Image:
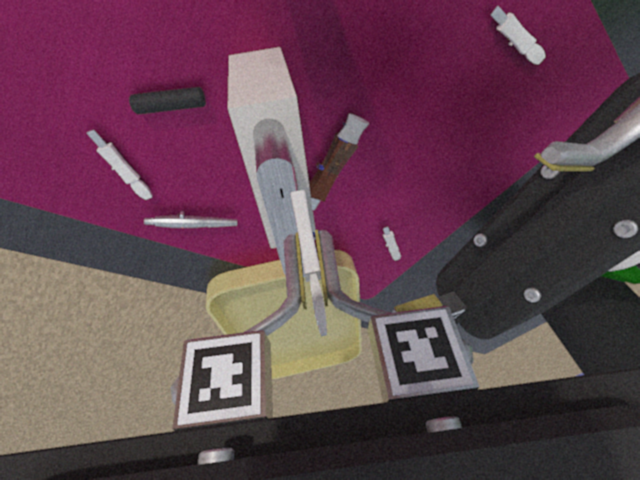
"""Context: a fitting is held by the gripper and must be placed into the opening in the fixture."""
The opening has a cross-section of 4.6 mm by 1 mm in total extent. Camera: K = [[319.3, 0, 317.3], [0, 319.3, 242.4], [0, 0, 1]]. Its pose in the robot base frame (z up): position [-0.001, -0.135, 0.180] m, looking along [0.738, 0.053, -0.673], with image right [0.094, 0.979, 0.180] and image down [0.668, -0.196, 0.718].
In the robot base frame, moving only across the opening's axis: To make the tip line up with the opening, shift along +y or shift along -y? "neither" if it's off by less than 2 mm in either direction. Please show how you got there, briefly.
Move right ≈ -5.0 mm, along [0.01, 1.00, 0.00]
Move farther from the camera ≈ 16.4 mm, along [1.00, -0.01, 0.00]
y: -5.0 × 1.0 + 16.4 × -0.01 = -5.2 mm
Answer: -y

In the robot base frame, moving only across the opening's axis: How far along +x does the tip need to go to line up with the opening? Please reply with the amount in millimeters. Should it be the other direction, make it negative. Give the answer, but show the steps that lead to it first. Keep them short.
Move right ≈ -5.0 mm, along [0.01, 1.00, 0.00]
Move farther from the camera ≈ 16.4 mm, along [1.00, -0.01, 0.00]
x: -5.0 × 0.01 + 16.4 × 1.0 = 16.3 mm
Answer: 16.3

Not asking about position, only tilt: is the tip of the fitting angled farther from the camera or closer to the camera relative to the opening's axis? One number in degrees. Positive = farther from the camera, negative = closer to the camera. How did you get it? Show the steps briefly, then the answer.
If it were straight, the fitting would be seen about 34° from end-on
It's seen about 54° from end-on
Its rear end leans 54 - 34 = 20° farther from the camera, so its tip points closer to the camera
Answer: -20

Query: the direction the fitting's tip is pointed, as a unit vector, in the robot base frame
[-0.34, 0.02, -0.94]

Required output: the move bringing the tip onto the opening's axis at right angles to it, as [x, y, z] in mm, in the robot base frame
[16.4, -5.1, 0.0]

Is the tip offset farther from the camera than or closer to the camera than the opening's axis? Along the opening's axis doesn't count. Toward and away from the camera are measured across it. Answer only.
Closer

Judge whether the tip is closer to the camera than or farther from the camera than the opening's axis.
Closer

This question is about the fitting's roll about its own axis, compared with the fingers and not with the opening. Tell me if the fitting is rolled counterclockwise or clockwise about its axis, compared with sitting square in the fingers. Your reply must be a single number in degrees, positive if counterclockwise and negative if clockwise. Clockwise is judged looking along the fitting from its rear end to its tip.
-1
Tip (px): [293, 170]
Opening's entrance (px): [281, 193]
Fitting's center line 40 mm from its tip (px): [318, 304]
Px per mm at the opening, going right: 2.8
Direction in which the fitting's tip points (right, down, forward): [-0.18, -0.90, 0.39]
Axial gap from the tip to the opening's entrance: 11.7 mm
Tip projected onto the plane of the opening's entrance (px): [288, 150]
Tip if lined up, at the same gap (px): [285, 215]
